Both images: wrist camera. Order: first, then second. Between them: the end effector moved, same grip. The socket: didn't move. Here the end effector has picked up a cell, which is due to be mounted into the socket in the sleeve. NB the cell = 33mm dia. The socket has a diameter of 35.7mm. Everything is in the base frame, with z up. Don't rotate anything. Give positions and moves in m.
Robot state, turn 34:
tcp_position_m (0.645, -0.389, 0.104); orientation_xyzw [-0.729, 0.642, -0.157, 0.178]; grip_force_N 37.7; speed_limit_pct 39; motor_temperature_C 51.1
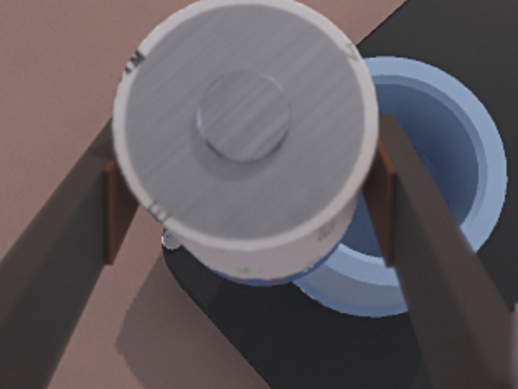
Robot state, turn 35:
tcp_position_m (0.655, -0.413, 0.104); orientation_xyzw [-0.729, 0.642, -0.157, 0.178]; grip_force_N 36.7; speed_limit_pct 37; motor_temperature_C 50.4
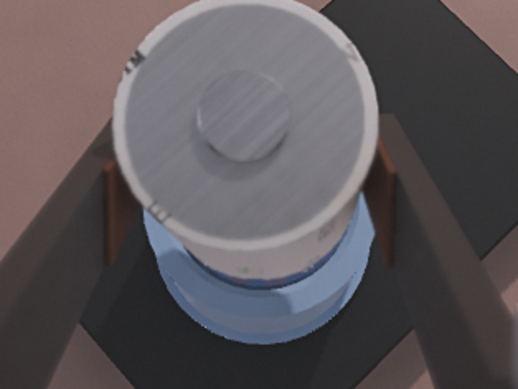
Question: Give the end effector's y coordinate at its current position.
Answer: -0.413
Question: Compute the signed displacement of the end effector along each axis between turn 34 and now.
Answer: (0.010, -0.024, 0.000)
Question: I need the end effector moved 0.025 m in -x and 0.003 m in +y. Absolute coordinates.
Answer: (0.630, -0.410, 0.104)
